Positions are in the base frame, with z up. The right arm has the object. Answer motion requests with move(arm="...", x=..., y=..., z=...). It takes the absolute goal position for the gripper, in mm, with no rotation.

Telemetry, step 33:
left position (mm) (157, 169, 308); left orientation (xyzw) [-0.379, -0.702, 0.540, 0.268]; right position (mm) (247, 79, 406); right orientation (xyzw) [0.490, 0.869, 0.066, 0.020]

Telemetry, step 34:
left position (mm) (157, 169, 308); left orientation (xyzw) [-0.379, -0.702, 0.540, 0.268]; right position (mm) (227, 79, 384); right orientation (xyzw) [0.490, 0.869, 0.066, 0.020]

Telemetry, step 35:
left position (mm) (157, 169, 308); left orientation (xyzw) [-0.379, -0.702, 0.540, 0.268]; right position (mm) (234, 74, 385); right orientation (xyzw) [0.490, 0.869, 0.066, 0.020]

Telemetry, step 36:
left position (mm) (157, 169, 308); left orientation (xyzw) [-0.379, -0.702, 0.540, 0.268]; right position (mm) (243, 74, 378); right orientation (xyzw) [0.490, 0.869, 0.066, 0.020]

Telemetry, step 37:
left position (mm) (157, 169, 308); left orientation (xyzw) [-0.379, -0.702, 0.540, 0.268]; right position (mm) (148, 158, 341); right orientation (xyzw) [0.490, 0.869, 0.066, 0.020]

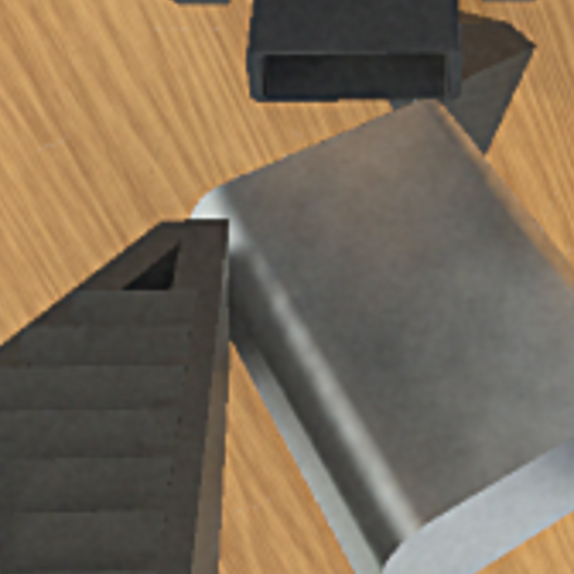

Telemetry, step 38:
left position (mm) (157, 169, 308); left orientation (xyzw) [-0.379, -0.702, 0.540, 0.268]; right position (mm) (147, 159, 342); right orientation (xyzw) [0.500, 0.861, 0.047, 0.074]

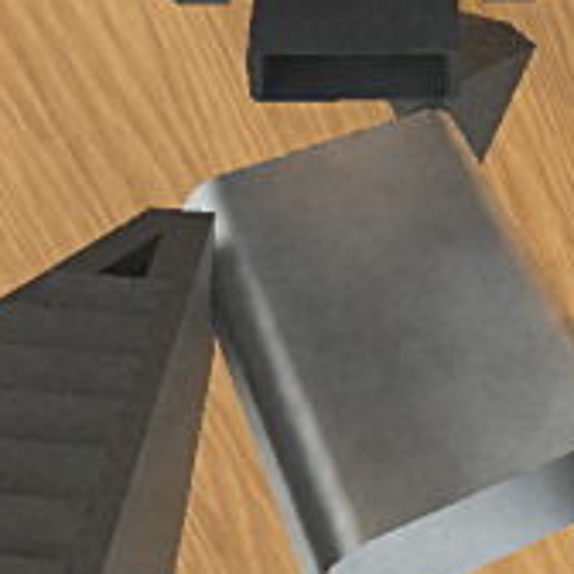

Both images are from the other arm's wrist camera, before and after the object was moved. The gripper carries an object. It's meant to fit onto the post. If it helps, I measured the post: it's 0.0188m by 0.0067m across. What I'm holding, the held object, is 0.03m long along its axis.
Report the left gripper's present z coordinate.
308 mm
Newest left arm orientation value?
[-0.379, -0.702, 0.540, 0.268]
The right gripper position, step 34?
(227, 79, 384)
